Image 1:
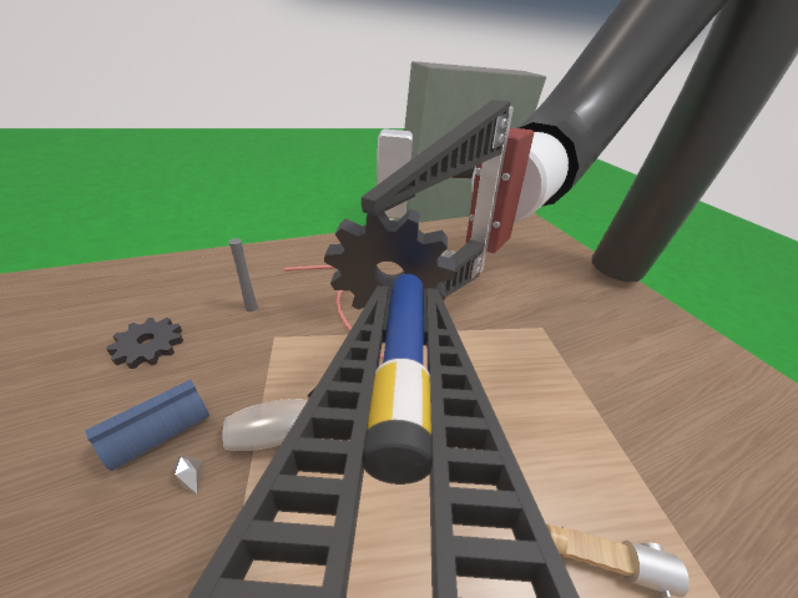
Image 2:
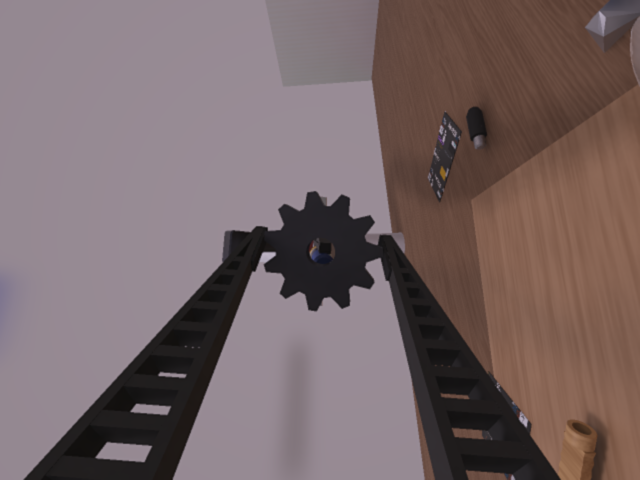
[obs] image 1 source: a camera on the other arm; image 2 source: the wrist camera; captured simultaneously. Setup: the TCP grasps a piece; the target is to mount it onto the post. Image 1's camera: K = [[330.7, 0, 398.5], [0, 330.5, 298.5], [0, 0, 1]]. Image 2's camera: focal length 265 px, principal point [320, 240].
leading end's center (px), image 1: [388, 274]
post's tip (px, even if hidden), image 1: [407, 285]
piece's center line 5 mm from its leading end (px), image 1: [390, 267]
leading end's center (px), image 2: [322, 250]
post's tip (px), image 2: [324, 266]
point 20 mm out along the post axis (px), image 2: [325, 271]
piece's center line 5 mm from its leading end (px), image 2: [321, 251]
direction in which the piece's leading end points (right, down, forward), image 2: [0.13, -0.07, 0.99]
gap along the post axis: 6.5 mm
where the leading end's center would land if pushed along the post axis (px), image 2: [322, 249]
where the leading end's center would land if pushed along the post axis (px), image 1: [387, 281]
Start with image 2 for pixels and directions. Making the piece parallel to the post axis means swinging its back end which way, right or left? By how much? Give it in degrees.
right, 10 degrees
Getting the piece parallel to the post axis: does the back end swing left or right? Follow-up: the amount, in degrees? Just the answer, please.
right, 10 degrees
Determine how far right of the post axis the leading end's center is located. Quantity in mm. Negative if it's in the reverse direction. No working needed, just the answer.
-1.0
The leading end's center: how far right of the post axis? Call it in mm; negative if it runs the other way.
-1.0
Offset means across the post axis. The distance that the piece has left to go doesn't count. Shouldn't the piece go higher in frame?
No
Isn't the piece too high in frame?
Yes
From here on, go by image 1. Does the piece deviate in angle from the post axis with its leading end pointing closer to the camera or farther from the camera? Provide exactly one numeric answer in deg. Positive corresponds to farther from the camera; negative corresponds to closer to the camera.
10
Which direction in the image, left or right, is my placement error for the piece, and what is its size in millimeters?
Left, 9.3 mm
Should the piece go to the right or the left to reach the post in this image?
The right
